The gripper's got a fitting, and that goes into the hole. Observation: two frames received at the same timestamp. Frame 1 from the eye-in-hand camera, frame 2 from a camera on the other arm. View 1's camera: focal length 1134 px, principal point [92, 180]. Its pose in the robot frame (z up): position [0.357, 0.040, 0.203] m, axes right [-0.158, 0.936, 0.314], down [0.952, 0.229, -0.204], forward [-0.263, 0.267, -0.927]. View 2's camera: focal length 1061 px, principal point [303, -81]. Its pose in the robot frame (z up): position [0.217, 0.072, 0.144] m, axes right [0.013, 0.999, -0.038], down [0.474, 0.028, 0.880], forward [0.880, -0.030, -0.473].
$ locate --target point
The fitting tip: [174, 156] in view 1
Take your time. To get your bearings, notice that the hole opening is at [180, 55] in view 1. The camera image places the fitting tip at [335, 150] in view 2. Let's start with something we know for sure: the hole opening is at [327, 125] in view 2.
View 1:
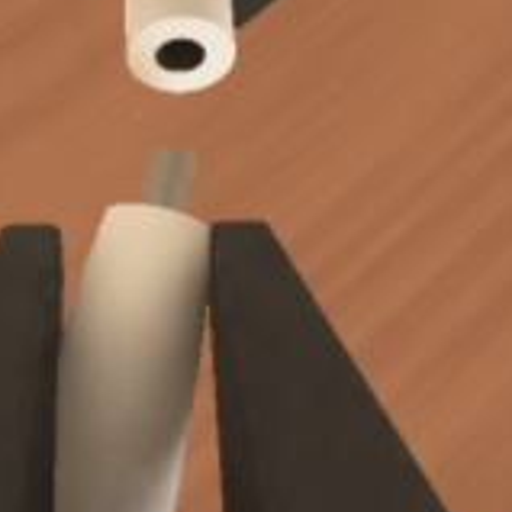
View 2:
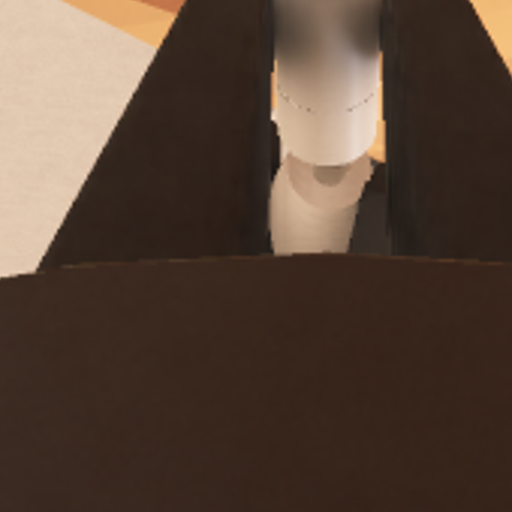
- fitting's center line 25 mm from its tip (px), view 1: [110, 436]
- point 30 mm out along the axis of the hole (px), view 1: [196, 353]
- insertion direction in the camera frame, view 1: [0.01, -0.80, 0.59]
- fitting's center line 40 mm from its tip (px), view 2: [305, 238]
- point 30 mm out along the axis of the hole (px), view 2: [327, 295]
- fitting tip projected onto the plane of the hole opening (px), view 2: [335, 96]
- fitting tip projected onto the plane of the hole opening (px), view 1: [171, 84]

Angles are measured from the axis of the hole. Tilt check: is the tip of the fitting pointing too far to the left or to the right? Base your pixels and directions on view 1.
right

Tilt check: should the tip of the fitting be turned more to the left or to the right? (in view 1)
left

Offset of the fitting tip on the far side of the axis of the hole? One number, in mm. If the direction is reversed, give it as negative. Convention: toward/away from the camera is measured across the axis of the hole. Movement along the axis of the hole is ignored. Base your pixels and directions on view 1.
4

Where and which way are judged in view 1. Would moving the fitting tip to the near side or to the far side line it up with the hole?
near side

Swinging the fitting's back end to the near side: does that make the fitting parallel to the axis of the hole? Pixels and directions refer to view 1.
yes

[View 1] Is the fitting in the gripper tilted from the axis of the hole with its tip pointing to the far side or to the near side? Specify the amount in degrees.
near side, 17°

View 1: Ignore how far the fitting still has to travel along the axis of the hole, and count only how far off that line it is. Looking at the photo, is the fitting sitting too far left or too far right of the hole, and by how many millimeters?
Too far left, 1 mm

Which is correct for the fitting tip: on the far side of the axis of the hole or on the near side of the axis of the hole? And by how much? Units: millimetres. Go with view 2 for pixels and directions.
far side, 4 mm

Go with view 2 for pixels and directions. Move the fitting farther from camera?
No
